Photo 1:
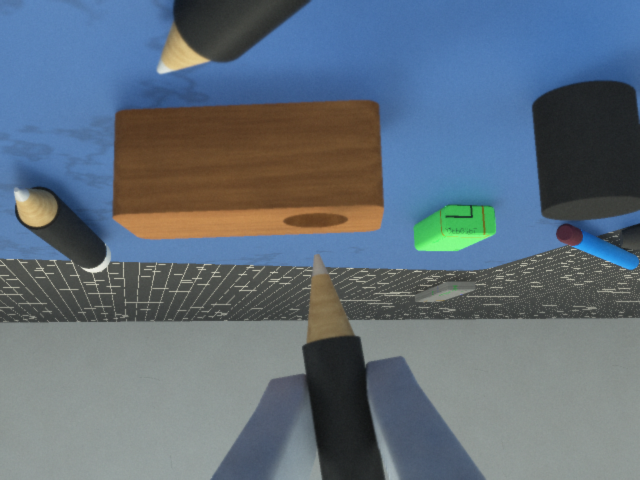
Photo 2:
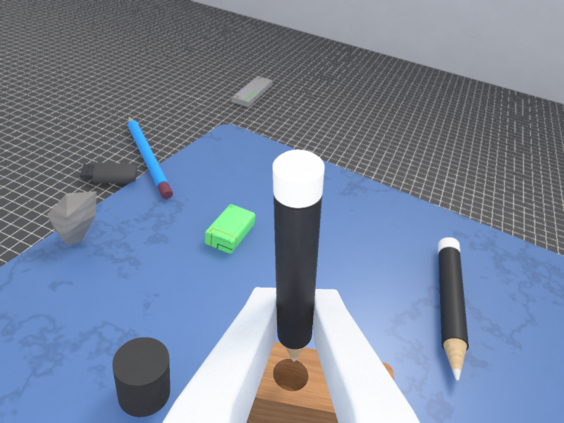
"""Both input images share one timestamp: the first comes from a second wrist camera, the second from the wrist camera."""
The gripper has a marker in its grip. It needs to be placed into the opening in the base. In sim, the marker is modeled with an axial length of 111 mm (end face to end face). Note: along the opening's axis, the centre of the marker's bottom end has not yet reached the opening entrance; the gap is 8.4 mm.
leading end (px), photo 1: [316, 255]
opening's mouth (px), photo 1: [315, 220]
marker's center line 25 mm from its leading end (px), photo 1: [333, 353]
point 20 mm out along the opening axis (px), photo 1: [317, 300]
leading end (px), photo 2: [294, 360]
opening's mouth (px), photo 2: [290, 374]
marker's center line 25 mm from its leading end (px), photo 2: [294, 330]
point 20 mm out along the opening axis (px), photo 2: [297, 348]
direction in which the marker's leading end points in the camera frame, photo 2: [0.01, 0.72, 0.70]
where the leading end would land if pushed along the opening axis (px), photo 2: [291, 370]
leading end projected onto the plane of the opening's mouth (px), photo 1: [315, 222]
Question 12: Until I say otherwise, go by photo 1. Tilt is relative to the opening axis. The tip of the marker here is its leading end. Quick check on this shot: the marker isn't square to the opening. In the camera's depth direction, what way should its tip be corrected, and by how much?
Toward the camera, 6°
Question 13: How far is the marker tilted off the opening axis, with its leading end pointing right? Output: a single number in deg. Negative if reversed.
-7
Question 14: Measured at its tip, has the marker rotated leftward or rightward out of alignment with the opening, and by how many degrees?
Leftward, 7°
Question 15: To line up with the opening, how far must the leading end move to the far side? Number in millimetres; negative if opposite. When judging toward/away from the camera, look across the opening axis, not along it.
-2.1
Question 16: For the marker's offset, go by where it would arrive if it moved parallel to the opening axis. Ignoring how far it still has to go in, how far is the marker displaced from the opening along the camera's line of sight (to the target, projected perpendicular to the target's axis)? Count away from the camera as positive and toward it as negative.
+2.1 mm
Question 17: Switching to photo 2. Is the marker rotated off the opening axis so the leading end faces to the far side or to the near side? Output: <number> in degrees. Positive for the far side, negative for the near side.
+7
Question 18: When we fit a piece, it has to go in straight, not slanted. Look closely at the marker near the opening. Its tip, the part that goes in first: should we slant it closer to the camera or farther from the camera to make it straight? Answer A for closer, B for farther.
A
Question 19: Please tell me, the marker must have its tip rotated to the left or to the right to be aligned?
To the left.
